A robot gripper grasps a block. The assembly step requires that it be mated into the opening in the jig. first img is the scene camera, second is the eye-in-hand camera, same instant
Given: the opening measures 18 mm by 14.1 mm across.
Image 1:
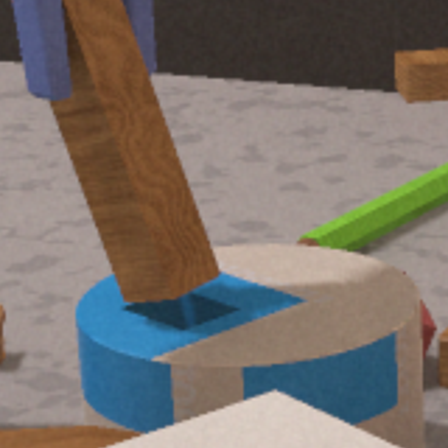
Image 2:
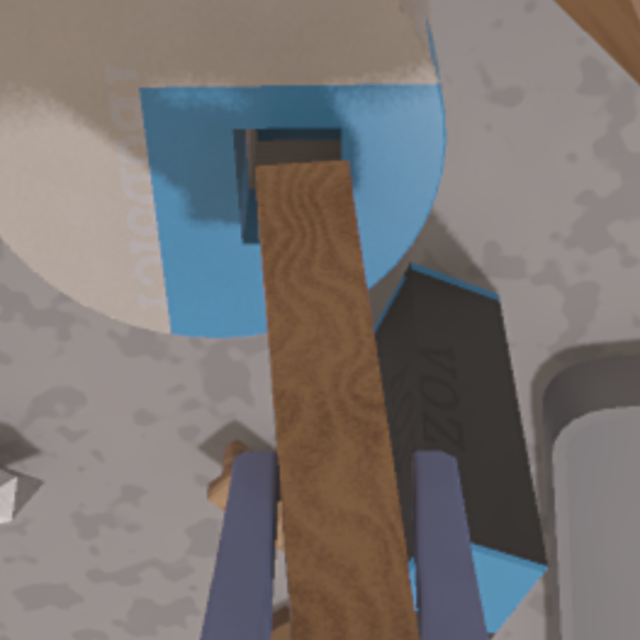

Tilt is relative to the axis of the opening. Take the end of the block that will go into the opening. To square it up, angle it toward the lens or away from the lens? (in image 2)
Away from the lens
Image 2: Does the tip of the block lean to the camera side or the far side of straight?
It leans to the camera side, by 17°.
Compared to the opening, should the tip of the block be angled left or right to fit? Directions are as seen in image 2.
Right.
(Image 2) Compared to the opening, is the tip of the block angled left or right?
Left.
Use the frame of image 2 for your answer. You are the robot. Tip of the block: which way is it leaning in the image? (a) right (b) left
b
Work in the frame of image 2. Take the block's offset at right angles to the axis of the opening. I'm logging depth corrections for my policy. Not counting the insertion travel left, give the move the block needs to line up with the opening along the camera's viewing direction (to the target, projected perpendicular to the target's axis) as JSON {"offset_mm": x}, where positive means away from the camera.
{"offset_mm": 0.8}
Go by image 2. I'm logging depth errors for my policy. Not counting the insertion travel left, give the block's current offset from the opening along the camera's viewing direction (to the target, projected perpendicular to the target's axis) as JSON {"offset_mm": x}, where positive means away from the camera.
{"offset_mm": -0.8}
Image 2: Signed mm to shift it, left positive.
1.7 mm
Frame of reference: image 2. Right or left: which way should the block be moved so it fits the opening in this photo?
left
